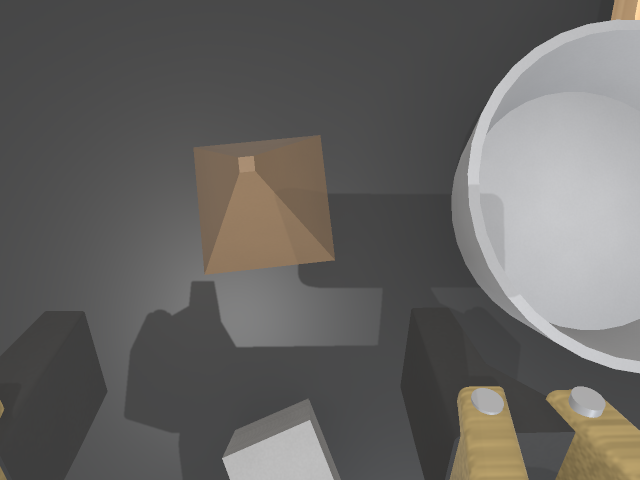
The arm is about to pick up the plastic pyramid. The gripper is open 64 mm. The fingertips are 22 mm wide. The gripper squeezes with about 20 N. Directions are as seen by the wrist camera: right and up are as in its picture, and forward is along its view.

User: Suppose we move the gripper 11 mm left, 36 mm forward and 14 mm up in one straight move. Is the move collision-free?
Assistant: Yes.

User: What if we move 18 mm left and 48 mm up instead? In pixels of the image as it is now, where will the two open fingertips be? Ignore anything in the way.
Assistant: (9, 121) and (320, 123)

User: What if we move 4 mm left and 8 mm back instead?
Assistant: (55, 365) and (395, 360)
